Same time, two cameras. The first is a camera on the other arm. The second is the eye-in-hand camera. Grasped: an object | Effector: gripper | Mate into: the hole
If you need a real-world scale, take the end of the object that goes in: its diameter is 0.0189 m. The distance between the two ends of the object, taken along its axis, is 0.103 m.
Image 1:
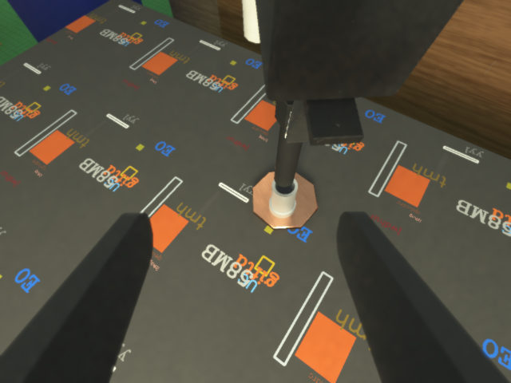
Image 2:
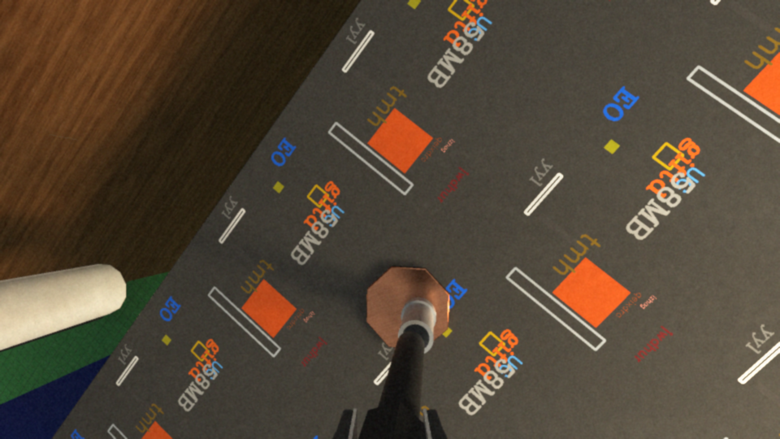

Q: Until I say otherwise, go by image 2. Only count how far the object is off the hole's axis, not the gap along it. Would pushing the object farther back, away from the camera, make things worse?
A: Yes

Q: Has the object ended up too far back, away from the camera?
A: Yes

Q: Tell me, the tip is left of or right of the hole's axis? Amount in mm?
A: left, 2.6 mm

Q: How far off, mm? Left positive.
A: 2.6 mm

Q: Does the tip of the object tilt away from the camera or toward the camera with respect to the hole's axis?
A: away

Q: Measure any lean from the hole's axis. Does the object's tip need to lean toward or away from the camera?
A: It needs to lean toward the camera.

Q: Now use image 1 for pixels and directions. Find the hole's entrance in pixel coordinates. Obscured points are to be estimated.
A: (284, 185)

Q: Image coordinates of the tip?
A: (283, 178)

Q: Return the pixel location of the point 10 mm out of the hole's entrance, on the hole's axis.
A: (285, 180)

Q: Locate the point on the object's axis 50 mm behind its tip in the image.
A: (289, 145)

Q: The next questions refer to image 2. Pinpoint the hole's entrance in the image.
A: (415, 337)

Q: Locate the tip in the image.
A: (410, 345)

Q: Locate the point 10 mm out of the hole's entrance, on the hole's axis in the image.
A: (414, 344)

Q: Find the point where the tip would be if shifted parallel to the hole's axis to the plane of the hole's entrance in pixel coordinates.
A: (411, 339)

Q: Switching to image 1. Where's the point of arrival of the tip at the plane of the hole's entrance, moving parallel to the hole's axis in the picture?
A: (283, 183)

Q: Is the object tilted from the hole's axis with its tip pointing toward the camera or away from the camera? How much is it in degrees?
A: 0°

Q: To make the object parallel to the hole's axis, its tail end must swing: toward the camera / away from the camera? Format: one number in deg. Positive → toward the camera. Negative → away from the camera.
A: 0

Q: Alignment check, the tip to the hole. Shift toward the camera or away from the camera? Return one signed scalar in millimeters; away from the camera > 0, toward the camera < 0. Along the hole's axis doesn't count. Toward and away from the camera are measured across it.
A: -2.4

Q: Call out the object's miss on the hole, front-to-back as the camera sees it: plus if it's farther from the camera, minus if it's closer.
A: +2.4 mm
